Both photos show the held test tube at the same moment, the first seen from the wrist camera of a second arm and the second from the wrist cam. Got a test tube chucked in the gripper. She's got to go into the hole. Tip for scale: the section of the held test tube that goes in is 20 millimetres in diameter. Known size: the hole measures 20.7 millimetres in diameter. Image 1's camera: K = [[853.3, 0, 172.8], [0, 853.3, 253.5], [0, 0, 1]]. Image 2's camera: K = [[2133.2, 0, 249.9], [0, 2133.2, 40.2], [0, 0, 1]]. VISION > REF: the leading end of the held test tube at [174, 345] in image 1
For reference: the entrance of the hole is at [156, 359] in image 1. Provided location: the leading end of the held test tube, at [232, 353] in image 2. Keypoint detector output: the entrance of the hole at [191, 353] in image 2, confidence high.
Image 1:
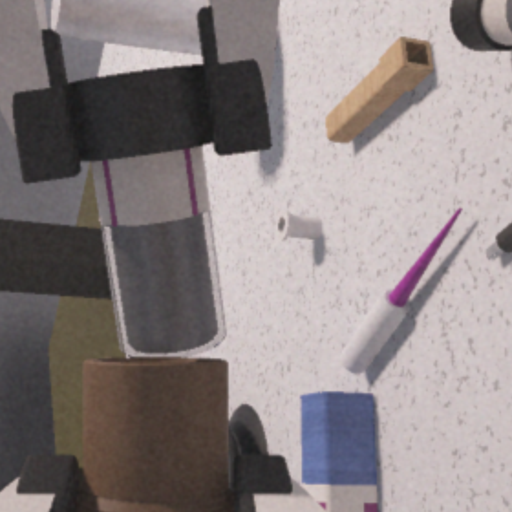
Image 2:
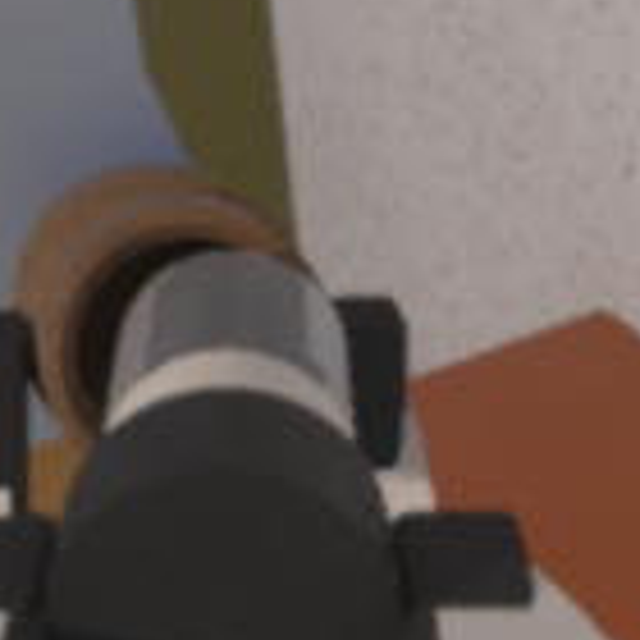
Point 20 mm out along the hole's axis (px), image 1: [156, 252]
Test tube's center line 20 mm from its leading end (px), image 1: [159, 239]
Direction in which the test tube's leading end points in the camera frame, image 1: [0.14, 0.98, 0.17]
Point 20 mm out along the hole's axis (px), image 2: [217, 387]
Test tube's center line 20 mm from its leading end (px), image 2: [229, 448]
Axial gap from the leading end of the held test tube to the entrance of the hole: 2.7 mm
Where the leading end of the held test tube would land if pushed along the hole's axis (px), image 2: [228, 349]
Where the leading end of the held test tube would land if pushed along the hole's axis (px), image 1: [174, 359]
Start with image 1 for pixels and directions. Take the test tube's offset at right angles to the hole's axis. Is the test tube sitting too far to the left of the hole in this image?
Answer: No
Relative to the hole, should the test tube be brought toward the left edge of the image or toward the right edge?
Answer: It should be brought toward the left edge.
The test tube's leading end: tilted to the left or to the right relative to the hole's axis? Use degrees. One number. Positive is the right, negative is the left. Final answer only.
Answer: 8
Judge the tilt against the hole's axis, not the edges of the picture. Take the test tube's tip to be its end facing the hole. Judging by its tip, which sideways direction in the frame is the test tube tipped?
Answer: Right
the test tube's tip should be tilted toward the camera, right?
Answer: yes
